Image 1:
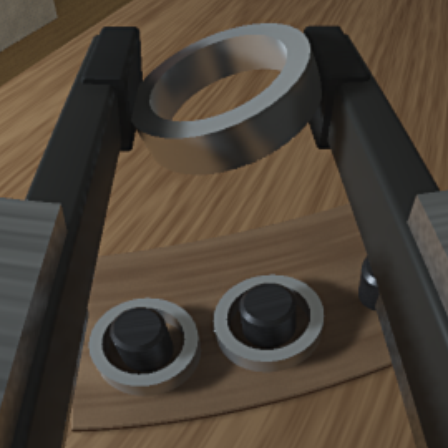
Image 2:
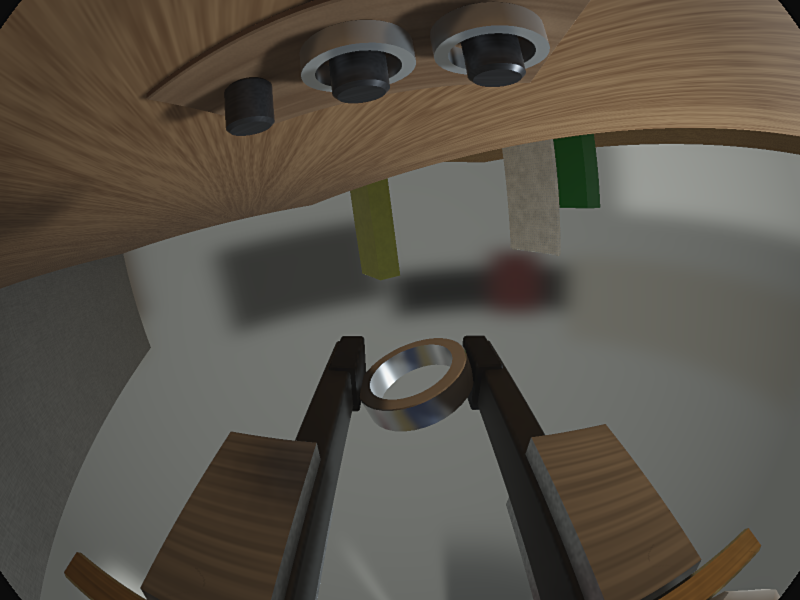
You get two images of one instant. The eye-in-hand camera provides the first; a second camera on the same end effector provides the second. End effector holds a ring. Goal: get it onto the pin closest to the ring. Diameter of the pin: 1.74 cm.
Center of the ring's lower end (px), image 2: (410, 369)
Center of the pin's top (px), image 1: (267, 301)
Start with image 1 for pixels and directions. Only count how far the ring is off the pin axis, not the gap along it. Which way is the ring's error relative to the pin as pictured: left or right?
Left
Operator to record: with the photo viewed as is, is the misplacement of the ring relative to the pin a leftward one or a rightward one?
Leftward
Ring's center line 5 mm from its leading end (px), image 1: (223, 89)
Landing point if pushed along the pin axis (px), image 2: (371, 77)
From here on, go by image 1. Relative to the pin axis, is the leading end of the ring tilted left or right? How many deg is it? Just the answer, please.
Right, 15 degrees
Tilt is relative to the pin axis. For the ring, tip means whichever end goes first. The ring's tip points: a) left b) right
b
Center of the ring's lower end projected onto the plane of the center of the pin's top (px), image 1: (257, 335)
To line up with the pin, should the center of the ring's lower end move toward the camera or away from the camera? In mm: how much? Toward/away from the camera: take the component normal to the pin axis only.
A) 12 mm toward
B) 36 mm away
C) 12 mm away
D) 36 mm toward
C
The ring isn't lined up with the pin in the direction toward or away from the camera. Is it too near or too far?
Too near
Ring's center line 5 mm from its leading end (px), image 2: (416, 382)
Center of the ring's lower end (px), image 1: (233, 110)
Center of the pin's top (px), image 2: (361, 95)
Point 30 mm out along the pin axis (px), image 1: (263, 242)
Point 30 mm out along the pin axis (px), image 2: (373, 188)
